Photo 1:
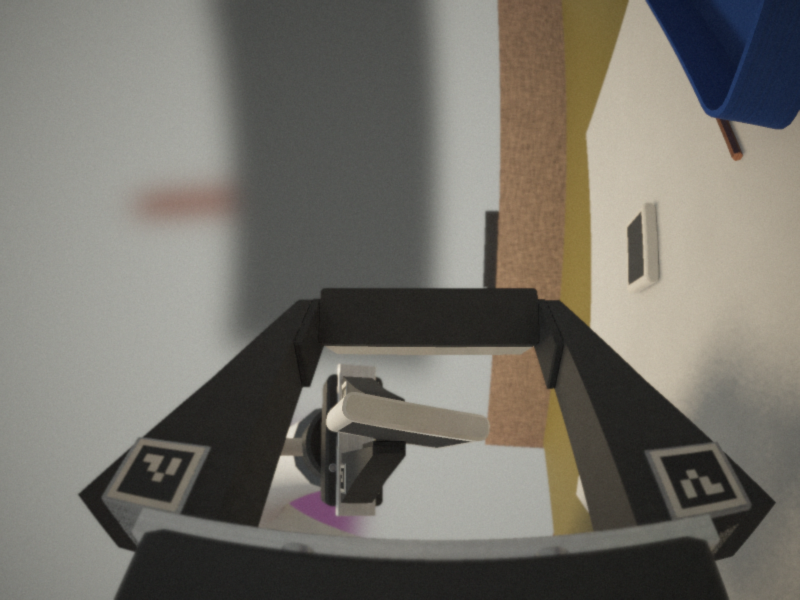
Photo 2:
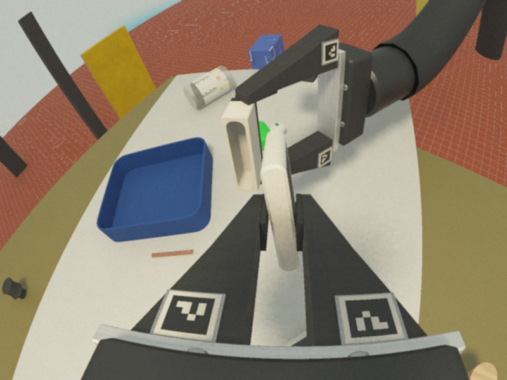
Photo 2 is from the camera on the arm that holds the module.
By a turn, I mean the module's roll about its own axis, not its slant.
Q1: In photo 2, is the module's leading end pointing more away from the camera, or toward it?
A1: away
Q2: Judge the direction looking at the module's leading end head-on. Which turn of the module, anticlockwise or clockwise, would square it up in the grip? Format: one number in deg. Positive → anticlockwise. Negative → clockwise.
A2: +8.6
